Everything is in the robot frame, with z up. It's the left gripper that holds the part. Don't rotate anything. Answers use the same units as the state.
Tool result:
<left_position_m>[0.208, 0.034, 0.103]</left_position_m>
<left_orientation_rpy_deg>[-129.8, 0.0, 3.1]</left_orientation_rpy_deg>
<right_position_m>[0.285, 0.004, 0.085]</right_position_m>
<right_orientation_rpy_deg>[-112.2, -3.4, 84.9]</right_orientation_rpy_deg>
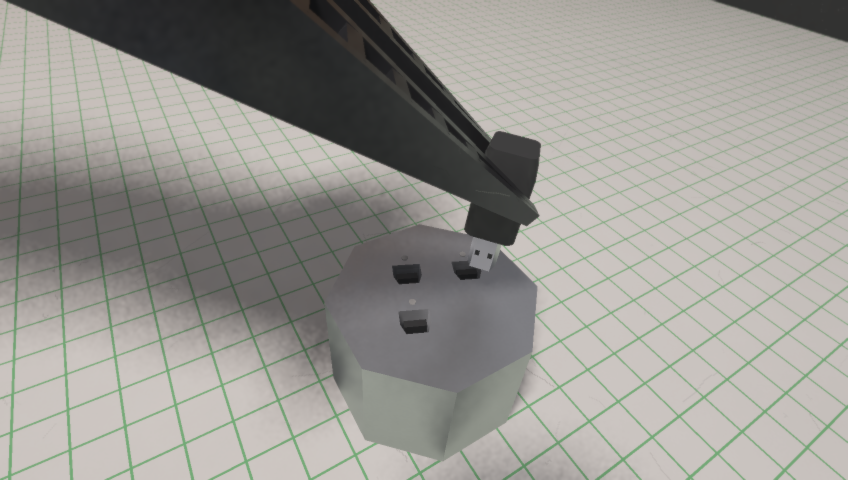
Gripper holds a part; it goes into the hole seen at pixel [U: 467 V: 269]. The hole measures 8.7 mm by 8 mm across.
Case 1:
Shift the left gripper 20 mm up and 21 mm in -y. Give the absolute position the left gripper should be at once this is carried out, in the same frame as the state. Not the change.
[0.208, 0.013, 0.123]

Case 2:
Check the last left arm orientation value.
[-129.8, 0.0, 3.1]

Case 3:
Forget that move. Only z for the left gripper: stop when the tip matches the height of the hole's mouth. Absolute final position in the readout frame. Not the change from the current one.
[0.208, 0.034, 0.092]
